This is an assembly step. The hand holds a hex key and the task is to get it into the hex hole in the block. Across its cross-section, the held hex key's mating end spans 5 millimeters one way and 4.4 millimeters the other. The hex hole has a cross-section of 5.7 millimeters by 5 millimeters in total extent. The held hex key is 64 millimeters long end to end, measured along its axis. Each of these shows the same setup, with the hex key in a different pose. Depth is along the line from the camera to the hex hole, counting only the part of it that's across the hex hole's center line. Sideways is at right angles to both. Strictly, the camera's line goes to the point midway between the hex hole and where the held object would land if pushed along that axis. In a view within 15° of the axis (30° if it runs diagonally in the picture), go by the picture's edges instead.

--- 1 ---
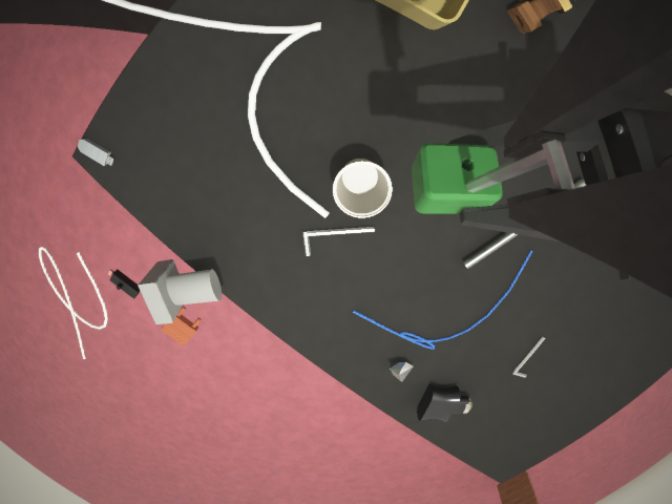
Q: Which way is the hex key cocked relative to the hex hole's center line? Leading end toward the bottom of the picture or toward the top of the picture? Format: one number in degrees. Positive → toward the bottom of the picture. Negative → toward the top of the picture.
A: -10.4
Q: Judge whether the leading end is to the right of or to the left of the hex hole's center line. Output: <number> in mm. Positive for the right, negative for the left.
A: 0.1
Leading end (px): [470, 186]

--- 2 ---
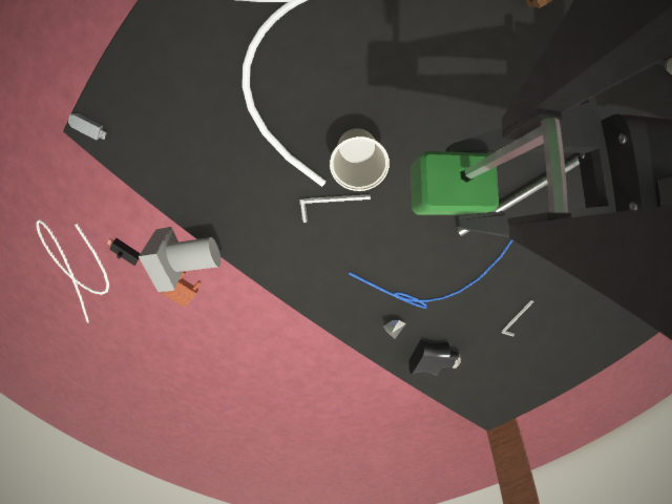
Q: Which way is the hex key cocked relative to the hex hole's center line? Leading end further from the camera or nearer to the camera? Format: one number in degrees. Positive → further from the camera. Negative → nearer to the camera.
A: 0.0
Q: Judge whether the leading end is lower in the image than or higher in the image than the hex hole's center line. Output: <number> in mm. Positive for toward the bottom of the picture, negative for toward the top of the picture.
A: 0.0
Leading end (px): [470, 172]

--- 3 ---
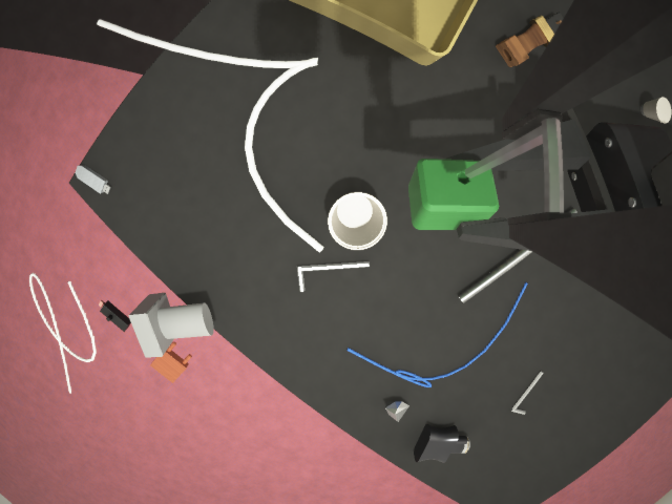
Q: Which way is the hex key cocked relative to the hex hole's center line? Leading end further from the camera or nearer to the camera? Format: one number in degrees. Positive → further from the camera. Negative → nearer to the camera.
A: 15.3
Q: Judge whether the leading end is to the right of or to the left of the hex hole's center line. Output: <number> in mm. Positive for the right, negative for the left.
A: 1.1
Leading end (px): [470, 172]

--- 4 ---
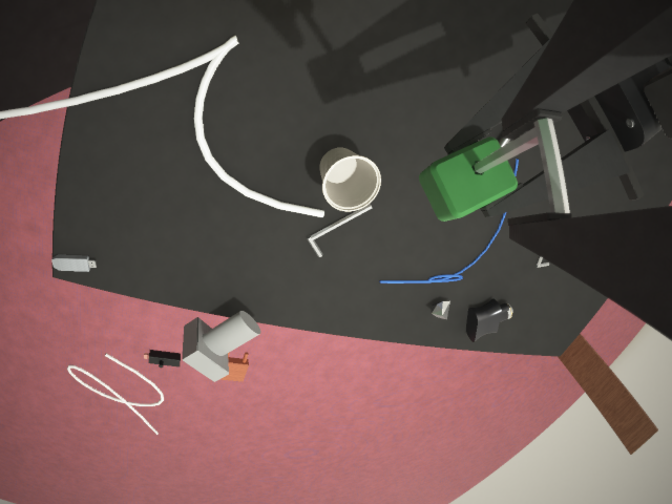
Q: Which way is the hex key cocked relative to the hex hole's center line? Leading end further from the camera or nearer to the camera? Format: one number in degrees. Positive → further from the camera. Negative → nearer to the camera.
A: 6.2
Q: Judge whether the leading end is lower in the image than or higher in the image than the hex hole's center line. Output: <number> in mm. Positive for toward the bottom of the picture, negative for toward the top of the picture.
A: 0.0
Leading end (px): [479, 167]

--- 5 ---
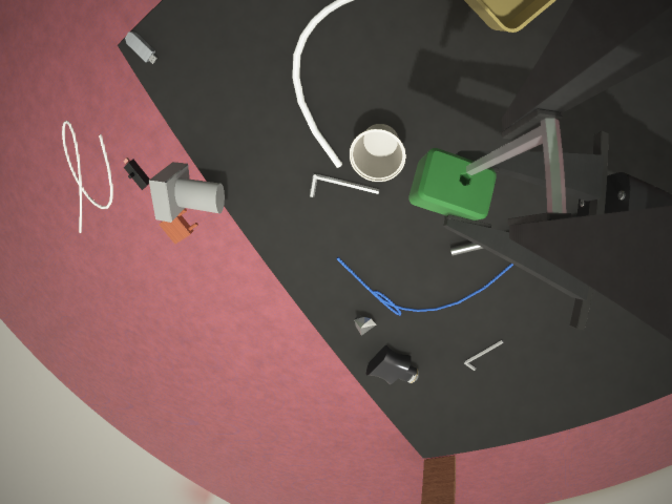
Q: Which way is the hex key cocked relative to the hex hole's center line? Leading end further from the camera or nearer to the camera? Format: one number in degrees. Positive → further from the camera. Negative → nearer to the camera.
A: 1.2
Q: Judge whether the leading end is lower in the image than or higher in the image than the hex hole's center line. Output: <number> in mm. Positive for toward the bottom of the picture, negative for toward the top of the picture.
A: -2.4
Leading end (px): [470, 169]

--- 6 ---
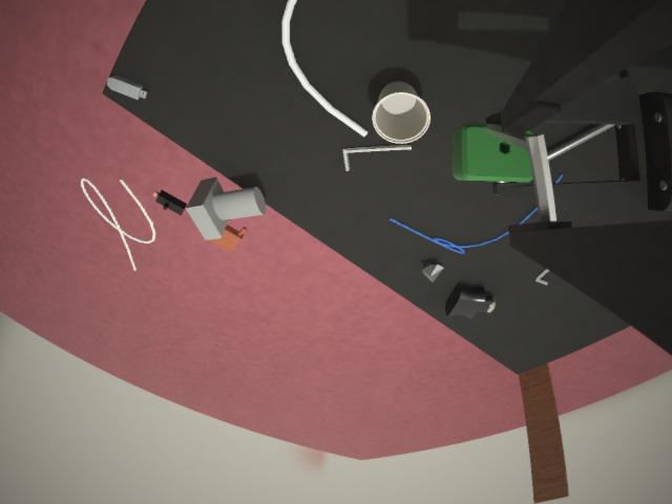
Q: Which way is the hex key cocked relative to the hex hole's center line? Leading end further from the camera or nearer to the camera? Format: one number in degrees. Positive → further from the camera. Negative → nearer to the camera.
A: 9.8
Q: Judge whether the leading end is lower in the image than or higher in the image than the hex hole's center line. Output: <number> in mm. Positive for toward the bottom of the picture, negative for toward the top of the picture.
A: -9.1
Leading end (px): [489, 129]
